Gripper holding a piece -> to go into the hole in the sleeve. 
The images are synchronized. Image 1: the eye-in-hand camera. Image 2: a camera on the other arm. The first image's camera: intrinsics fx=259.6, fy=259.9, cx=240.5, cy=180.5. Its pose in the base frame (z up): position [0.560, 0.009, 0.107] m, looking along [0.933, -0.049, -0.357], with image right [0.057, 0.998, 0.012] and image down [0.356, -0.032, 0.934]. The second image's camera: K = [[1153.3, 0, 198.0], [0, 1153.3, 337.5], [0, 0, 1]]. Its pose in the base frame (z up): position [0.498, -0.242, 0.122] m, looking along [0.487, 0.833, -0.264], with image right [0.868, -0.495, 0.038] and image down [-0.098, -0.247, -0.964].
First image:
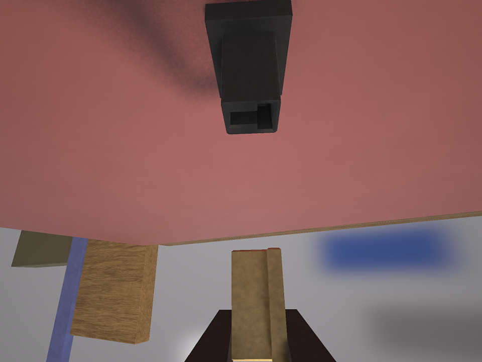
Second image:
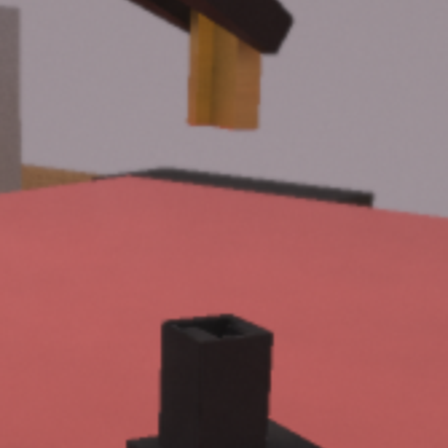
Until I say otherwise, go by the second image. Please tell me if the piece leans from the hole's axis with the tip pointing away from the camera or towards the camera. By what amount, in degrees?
0 degrees
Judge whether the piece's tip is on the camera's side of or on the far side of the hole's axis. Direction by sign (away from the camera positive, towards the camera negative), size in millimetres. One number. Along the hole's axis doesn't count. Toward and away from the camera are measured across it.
0.6
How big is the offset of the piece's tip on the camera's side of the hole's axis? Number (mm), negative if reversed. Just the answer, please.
-0.6
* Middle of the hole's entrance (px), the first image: (251, 119)
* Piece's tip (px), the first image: (255, 250)
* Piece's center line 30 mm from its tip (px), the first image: (259, 354)
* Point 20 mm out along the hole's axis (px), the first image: (252, 164)
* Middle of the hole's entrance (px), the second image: (217, 326)
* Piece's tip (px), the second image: (229, 127)
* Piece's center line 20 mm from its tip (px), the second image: (232, 45)
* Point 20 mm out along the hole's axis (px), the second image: (220, 251)
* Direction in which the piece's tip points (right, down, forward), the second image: [-0.03, 0.96, 0.26]
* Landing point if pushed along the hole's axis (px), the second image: (220, 326)
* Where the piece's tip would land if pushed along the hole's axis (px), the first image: (251, 121)
